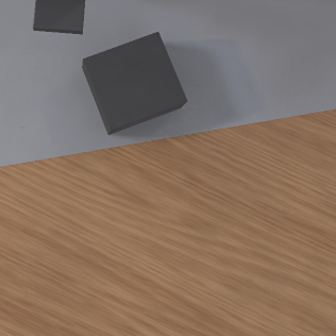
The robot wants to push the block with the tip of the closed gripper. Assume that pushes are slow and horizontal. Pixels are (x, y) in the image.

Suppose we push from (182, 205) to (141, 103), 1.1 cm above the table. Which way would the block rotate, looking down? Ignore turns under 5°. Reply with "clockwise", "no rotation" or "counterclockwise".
no rotation
